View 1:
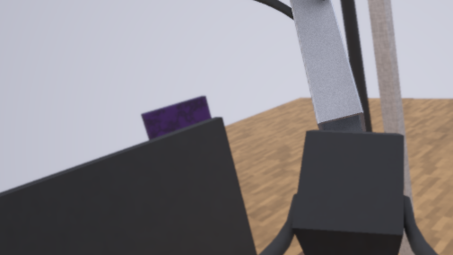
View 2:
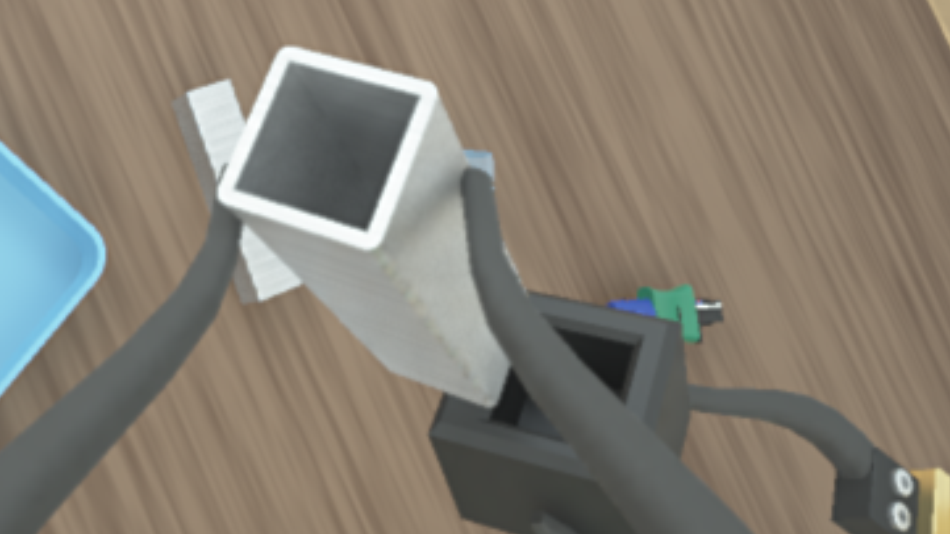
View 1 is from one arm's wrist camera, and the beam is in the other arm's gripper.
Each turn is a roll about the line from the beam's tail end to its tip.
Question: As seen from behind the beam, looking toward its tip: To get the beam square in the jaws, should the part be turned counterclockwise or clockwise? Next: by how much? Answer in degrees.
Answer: Counterclockwise, 20°
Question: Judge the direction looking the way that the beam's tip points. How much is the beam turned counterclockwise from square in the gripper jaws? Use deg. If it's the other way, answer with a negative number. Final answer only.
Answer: -20
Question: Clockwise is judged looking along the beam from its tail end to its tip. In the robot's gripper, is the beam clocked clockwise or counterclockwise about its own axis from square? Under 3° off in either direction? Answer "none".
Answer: Clockwise
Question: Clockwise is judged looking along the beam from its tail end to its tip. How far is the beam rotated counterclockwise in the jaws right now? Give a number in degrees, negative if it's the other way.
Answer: -20
